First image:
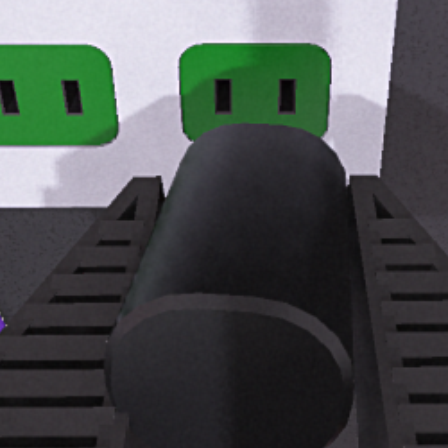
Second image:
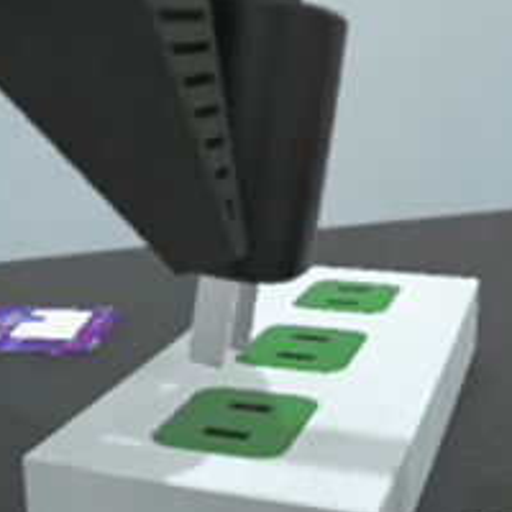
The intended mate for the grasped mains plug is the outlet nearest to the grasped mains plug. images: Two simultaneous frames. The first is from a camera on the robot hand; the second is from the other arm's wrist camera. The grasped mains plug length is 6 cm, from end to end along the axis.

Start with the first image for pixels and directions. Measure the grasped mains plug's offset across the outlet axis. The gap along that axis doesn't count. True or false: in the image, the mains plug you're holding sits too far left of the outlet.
False

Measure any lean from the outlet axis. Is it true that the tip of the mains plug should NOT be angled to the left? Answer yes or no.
no

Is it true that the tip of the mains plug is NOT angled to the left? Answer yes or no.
yes

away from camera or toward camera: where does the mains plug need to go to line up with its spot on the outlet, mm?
toward camera, 2.6 mm

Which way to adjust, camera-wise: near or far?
Near.

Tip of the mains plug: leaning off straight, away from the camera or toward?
Away
